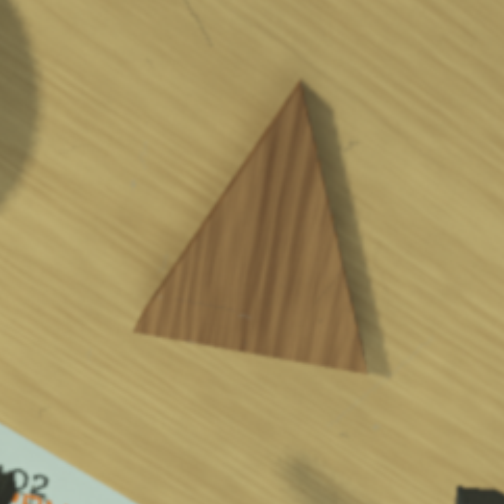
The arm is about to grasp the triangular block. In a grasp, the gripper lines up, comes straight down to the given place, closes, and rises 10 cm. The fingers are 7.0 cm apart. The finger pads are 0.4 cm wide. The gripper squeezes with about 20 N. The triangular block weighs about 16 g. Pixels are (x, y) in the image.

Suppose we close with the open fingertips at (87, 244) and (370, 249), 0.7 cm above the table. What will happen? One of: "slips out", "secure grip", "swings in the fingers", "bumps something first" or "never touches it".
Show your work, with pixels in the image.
Way in: clear.
The fingers overlap it by 0.6 cm from their tips.
Width at the pads: 3.8 cm
Once gripped, the pads press on it about 25° from head-on.
Weight: about 16 g
Center of mass: (266, 262), 0.4 cm horizontally from the middle of where it's gripped
The pads can hold that.
Answer: secure grip
